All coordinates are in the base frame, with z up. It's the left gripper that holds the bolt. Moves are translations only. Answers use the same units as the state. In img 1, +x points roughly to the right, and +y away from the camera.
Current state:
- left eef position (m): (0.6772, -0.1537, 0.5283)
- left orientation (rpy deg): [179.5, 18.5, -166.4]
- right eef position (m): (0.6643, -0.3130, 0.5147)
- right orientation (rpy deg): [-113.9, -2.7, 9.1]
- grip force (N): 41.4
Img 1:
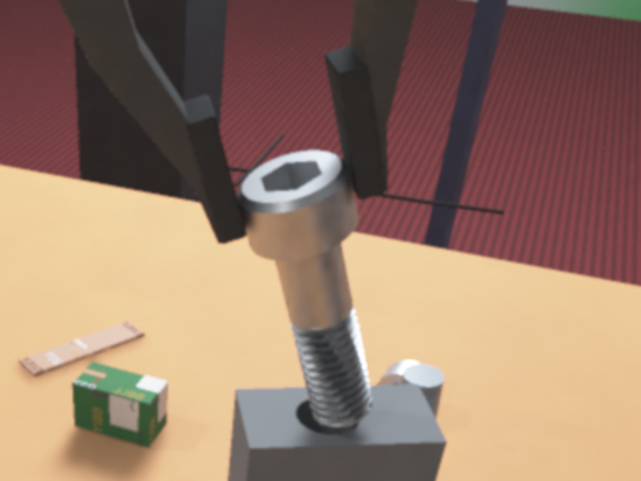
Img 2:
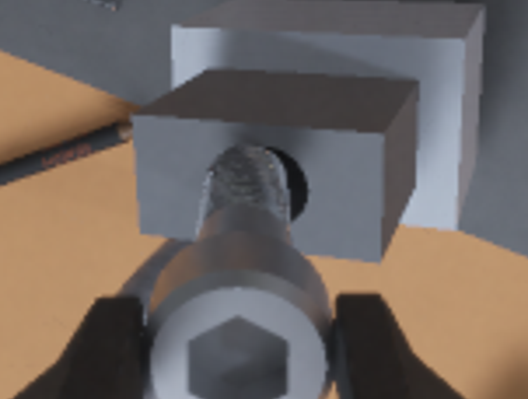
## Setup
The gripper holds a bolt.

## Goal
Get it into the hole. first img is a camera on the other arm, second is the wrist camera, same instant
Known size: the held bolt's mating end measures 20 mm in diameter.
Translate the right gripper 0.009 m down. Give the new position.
(0.6643, -0.3130, 0.5057)

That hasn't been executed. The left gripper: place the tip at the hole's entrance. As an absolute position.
(0.6729, -0.1518, 0.5237)
